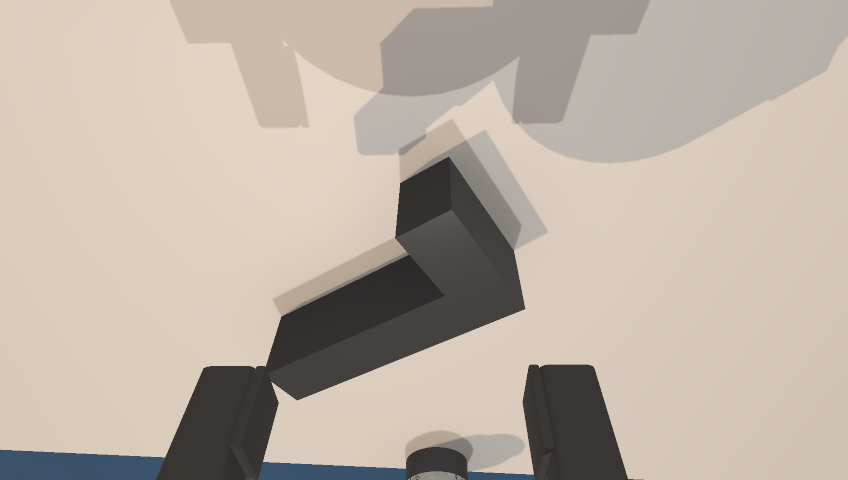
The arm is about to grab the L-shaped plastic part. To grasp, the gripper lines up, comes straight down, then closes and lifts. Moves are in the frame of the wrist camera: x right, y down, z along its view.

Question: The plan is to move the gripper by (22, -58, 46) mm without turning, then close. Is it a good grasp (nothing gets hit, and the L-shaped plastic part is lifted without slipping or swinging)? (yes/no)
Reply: no

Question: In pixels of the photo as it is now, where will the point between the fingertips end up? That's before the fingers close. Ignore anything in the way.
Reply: (470, 174)

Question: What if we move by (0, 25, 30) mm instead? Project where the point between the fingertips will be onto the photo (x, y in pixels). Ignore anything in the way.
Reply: (402, 436)

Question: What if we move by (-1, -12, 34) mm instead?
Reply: (402, 316)

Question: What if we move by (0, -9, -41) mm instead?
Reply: (385, 402)

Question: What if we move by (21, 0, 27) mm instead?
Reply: (473, 358)
